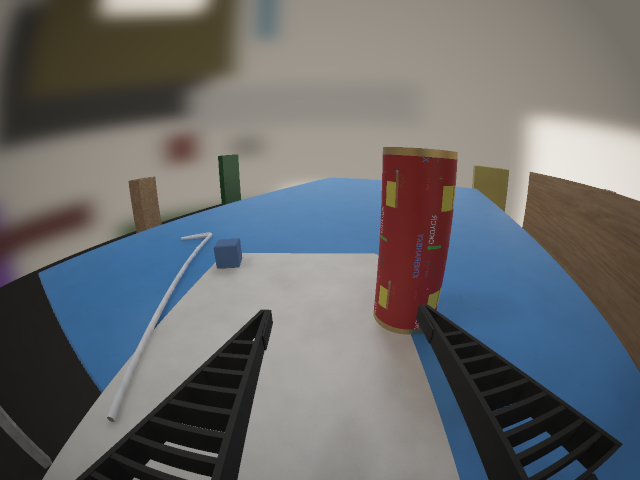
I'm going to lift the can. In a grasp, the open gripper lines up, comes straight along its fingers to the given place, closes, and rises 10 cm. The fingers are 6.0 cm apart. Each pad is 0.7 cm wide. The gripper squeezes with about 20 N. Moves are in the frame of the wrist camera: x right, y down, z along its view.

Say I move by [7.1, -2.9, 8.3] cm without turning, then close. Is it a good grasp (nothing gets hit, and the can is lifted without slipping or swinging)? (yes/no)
no

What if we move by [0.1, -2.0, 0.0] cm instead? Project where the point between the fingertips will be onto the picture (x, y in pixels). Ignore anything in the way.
[348, 266]

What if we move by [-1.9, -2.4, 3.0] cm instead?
[303, 252]
